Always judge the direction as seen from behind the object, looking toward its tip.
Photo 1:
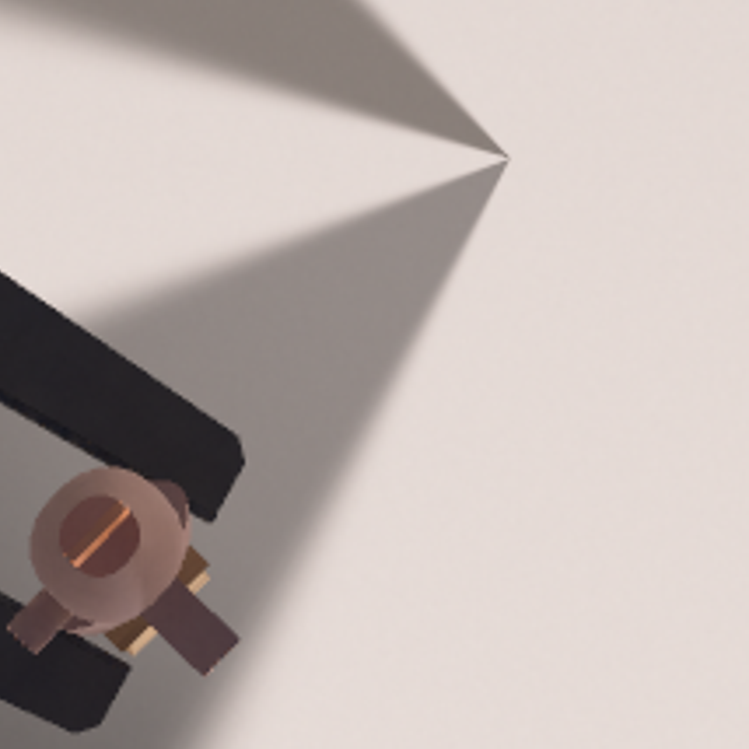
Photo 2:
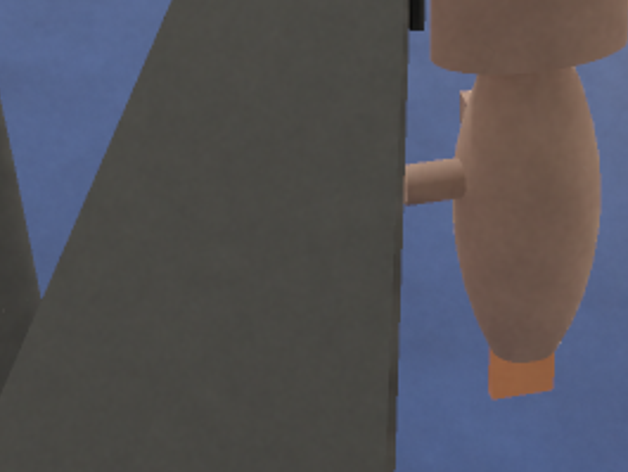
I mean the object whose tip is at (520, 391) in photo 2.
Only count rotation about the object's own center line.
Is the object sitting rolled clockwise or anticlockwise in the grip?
anticlockwise
